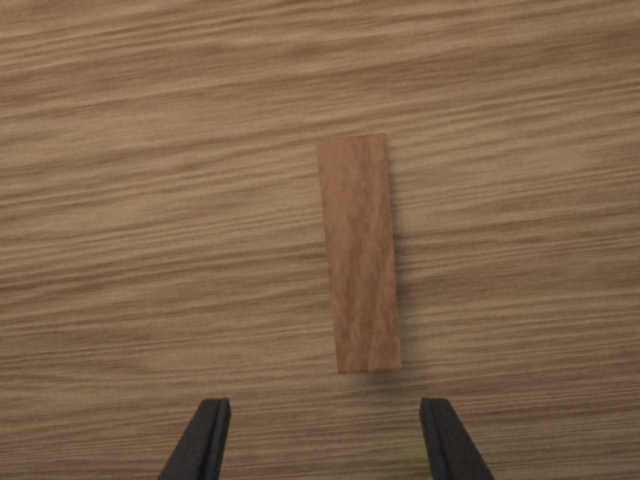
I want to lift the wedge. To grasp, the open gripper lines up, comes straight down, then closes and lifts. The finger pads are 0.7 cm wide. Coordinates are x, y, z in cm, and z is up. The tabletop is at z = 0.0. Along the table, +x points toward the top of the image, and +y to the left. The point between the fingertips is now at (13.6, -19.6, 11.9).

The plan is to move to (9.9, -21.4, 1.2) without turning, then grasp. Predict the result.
It's held firmly, and lifts cleanly.

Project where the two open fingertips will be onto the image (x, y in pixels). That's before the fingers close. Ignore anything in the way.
(312, 273) and (410, 272)

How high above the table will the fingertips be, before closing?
1.2 cm

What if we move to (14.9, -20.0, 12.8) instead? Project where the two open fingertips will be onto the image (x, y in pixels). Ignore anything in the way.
(234, 401) and (450, 401)
